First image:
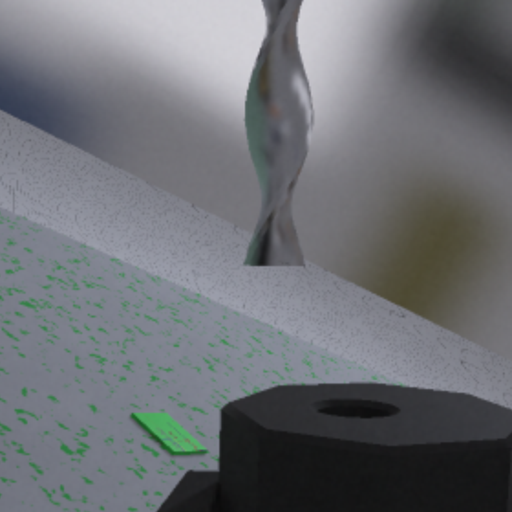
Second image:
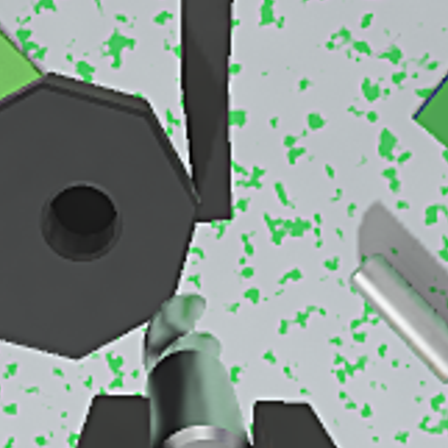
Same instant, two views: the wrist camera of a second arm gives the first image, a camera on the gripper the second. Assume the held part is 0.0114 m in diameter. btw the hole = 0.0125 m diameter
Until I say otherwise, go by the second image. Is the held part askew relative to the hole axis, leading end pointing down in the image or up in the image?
down
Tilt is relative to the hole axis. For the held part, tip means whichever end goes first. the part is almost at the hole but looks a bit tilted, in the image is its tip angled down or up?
its tip is angled down.
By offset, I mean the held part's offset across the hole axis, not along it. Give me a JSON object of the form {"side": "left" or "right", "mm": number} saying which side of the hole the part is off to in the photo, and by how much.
{"side": "right", "mm": 15.9}
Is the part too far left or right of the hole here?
right
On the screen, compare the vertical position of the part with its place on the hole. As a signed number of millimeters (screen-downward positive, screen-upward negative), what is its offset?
+12.4 mm
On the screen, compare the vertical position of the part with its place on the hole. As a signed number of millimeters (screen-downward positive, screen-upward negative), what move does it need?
-12.4 mm
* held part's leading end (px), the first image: (274, 264)
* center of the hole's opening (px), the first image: (355, 408)
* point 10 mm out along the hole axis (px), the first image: (358, 345)
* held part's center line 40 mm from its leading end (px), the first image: (282, 19)
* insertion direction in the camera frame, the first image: [-0.06, 0.99, 0.12]
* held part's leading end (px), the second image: (176, 319)
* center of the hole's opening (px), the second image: (81, 221)
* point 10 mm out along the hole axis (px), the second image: (79, 232)
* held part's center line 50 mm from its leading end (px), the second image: (190, 401)
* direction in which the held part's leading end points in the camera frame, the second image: [-0.06, -0.11, 0.99]
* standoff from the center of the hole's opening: 21.2 mm
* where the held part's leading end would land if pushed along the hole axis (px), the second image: (172, 289)
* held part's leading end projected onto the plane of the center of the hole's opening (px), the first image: (269, 387)
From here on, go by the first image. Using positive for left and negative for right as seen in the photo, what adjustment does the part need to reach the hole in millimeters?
-14.3 mm
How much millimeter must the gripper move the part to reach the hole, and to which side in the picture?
14.3 mm to the right
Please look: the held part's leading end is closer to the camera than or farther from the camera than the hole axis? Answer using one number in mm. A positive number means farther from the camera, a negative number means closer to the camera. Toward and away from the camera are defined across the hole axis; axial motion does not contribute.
14.2
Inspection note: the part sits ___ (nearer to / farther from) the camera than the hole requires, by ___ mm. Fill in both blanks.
Farther from, 14.2 mm
